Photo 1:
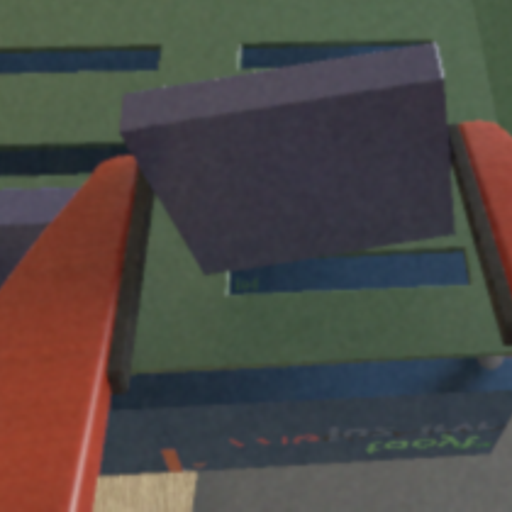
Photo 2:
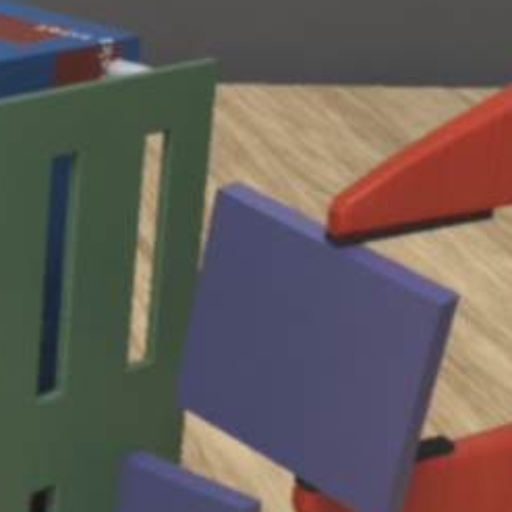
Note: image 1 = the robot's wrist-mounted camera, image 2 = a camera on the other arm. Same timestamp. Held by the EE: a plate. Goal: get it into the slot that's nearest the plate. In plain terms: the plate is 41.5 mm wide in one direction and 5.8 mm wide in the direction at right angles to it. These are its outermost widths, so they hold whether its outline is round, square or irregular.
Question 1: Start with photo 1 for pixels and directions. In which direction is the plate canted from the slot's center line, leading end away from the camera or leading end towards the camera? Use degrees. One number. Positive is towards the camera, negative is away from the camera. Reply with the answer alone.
-2
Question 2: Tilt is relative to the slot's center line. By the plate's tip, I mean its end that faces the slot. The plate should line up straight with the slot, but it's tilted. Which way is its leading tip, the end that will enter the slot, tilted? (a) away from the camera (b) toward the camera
a
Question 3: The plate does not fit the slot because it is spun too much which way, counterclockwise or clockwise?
counterclockwise
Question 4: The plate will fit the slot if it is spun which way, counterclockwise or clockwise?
clockwise
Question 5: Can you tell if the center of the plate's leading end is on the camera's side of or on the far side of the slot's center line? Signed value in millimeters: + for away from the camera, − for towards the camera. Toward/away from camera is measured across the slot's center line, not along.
0
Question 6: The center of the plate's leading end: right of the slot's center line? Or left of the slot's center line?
Left
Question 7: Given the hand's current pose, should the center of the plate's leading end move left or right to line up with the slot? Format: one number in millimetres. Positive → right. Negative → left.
+4
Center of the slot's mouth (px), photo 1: [349, 270]
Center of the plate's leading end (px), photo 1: [328, 238]
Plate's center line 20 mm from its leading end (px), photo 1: [310, 180]
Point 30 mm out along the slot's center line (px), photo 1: [357, 185]
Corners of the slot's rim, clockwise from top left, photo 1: [229, 256], [464, 247], [470, 284], [227, 294]
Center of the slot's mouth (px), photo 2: [149, 251]
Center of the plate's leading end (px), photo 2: [203, 293]
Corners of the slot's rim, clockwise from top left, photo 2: [147, 136], [172, 130], [152, 361], [128, 369]
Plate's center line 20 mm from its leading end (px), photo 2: [295, 344]
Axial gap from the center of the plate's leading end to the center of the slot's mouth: 13 mm
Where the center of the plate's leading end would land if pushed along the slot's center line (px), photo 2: [147, 273]
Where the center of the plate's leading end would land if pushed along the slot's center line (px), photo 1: [326, 270]
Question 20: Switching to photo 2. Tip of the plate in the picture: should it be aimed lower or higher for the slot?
lower
